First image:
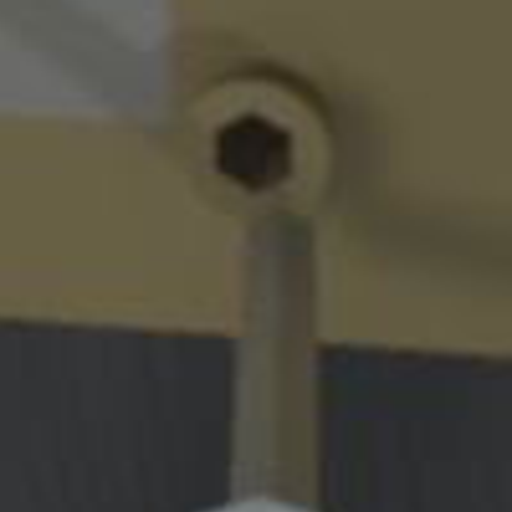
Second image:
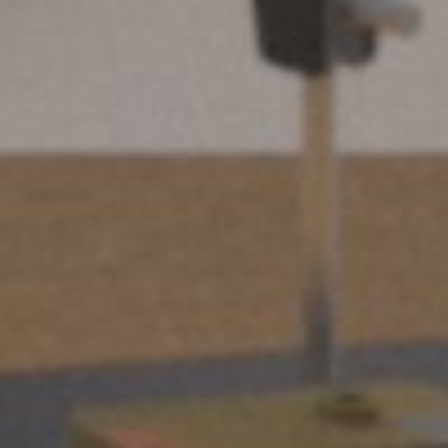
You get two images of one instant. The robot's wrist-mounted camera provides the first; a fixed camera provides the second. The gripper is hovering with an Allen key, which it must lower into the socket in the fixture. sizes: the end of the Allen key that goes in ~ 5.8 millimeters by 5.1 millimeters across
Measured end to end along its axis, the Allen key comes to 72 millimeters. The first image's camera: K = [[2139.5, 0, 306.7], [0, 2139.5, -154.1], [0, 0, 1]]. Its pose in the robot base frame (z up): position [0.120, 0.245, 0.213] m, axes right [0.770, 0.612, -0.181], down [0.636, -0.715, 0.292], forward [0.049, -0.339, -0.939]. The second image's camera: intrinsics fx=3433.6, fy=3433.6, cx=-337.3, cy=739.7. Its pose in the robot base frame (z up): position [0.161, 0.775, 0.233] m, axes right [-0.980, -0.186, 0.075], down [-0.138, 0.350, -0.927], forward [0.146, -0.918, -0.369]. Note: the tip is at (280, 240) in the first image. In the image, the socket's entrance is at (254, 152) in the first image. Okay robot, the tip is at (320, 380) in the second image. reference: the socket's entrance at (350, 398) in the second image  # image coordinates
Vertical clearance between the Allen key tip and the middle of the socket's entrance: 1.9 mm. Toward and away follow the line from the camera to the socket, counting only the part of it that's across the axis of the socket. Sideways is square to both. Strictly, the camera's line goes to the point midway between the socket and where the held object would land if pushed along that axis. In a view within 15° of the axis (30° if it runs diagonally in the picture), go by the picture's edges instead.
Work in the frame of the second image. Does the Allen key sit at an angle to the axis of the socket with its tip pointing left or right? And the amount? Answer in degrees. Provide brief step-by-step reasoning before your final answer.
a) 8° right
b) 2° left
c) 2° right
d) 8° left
Tip at (320, 380)
50 mm back along its center line: (318, 105)
If it were straight, that would be at (363, 99)
The difference has a component of 42.6 px left
At about 5.91 px/mm, that's 42.6 / 5.91 = 7.2 mm
Its back end leans asin(7.2 / 50) = 8° that way, so its tip points right
So: a

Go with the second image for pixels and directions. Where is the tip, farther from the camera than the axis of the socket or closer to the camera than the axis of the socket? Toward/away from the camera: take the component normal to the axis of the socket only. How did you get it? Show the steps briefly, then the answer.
The second image: tip at (320, 380), socket at (350, 398)
The first image: tip at (280, 240), socket at (254, 152)
Let g be the gap along the axis, d the offset away from the second image's camera, and s the offset to the right in the second image
s ≈ -5.6 mm
In the second image it looks 2.6 mm out along the axis: 0.97 g + 0.25 d = 2.6
In the first image it looks 4.8 mm out along the axis: 0.47 g + 0.85 d - 0.25 s = 4.8
Solving: g = 1.9 mm, d = 2.9 mm
So: farther

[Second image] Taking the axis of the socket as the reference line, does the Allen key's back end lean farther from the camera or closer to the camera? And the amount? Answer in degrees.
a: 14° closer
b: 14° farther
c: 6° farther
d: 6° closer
d

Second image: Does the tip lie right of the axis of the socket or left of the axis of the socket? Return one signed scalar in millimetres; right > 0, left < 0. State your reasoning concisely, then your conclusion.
Tip at (320, 380), socket at (350, 398)
Gap along the axis ≈ 1.9 mm
Pushed straight in, it lands at (319, 390)
Its miss has a component of 31.9 px left
Scale that way ≈ 5.73 px/mm
Offset = 31.9 / 5.73 = 5.6 mm
So: -5.6
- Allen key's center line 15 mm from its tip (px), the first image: (278, 349)
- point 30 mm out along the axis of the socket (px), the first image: (151, 367)
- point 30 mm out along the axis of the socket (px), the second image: (375, 232)
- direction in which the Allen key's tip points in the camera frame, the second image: [0.09, 0.90, 0.44]
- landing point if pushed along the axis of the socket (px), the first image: (285, 228)
